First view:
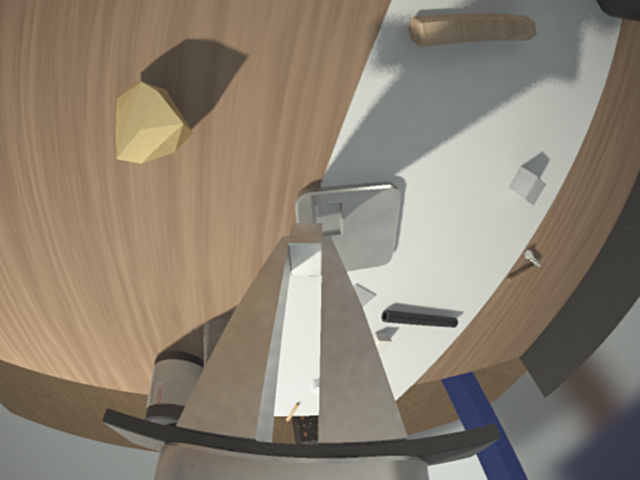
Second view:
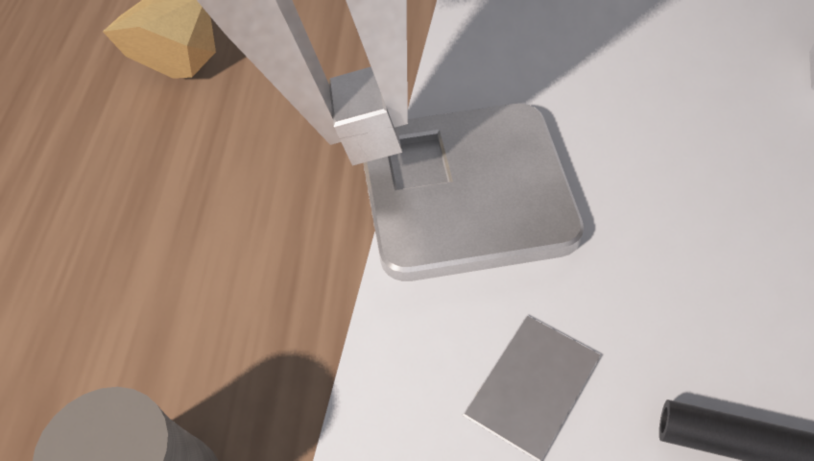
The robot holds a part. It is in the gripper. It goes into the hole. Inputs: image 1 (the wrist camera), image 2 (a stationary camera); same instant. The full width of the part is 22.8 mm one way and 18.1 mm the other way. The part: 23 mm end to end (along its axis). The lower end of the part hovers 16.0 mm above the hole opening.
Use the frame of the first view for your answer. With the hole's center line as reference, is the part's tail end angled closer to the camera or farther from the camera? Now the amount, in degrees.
Closer, 3°

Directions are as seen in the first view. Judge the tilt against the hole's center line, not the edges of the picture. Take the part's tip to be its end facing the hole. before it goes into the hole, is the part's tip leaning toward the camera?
no

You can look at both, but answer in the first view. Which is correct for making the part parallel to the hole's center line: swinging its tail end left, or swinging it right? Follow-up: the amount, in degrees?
Right, 11°

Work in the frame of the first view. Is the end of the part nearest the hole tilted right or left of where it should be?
right

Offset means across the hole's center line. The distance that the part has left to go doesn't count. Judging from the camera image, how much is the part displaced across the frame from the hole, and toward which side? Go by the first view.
15.2 mm toward the left

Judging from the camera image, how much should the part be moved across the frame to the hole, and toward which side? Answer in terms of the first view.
15.2 mm toward the right
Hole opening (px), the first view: [327, 221]
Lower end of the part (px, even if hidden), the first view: [307, 238]
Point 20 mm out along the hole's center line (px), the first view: [333, 238]
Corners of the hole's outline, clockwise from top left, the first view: [311, 207], [341, 204], [341, 235], [313, 238]
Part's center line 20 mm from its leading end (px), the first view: [306, 258]
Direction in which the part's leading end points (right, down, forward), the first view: [0.00, -0.58, 0.82]
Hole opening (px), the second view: [417, 159]
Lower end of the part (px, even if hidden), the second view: [374, 136]
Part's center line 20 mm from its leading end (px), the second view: [358, 98]
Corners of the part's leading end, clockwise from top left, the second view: [349, 121], [392, 109], [399, 152], [355, 164]
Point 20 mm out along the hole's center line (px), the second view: [416, 122]
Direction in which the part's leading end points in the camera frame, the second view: [0.23, 0.54, 0.81]
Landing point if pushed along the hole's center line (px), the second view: [377, 165]
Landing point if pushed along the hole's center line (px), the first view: [304, 224]
